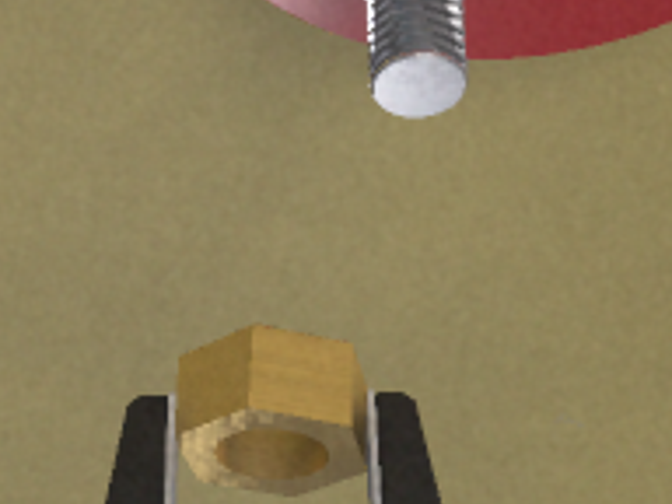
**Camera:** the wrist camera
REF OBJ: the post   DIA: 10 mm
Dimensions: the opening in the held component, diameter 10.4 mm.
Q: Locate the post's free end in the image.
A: (419, 87)

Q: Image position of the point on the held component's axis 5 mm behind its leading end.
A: (273, 420)

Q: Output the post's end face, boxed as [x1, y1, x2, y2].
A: [371, 55, 467, 118]

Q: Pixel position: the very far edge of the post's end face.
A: (417, 118)

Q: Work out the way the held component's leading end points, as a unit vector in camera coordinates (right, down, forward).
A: [0.05, -0.91, 0.42]

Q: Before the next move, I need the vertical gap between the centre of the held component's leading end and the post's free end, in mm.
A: 31.0 mm

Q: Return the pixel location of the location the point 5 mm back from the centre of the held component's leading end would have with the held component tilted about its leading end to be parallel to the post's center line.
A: (275, 420)

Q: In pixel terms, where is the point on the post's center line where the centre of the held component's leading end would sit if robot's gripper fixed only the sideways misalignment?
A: (432, 358)

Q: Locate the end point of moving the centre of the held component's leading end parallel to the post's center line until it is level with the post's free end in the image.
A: (276, 105)

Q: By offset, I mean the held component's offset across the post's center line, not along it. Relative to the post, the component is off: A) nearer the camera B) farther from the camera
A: B

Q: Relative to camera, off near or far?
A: Far
